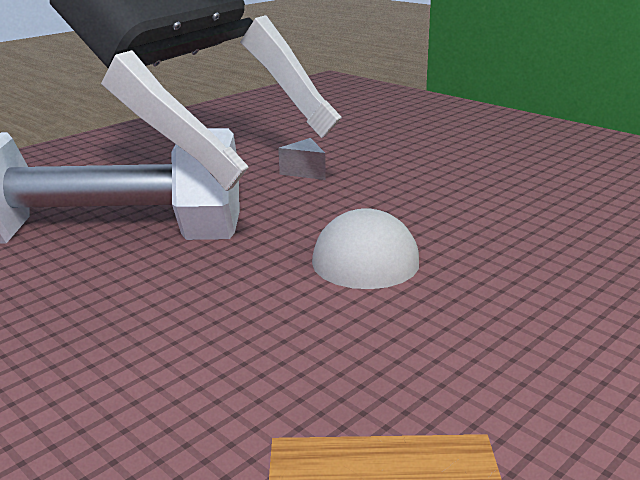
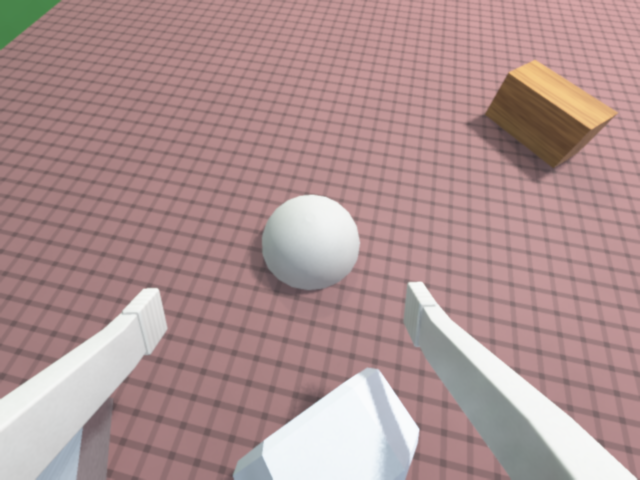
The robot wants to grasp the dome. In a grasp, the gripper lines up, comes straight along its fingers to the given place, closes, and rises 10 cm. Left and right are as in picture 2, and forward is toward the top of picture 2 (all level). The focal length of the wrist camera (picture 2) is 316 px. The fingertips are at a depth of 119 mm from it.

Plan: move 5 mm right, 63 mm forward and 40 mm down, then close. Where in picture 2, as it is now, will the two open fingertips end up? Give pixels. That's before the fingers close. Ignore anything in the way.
(227, 222) and (382, 219)

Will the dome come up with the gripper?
Yes
